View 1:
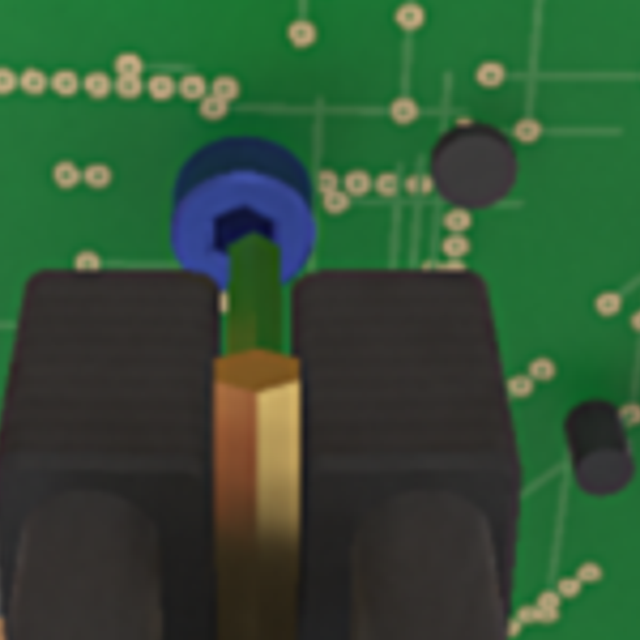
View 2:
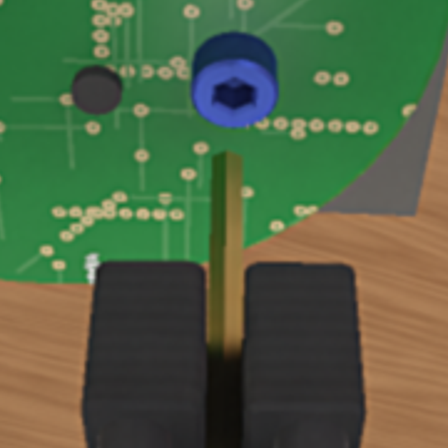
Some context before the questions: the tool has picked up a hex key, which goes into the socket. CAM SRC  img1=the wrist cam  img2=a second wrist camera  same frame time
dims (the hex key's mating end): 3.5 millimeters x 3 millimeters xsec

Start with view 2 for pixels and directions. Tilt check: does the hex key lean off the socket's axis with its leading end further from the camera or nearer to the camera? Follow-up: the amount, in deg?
7° nearer

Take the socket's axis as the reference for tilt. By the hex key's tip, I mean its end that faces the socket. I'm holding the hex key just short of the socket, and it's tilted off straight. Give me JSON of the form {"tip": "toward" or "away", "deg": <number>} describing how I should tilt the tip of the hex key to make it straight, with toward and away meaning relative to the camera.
{"tip": "away", "deg": 7}

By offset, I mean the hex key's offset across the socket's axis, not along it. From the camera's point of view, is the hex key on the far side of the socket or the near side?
The far side

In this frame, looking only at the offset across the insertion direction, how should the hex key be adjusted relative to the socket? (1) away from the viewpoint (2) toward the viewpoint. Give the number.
2
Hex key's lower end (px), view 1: [254, 258]
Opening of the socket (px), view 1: [242, 238]
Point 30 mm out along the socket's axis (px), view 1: [239, 555]
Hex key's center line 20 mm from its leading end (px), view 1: [255, 428]
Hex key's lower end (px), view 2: [226, 160]
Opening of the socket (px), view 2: [234, 96]
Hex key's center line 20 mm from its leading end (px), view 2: [224, 332]
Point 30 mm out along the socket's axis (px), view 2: [234, 326]
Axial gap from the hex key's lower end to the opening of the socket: 6.6 mm
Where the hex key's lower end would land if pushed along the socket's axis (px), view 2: [227, 117]
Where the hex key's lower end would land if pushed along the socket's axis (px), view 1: [254, 201]
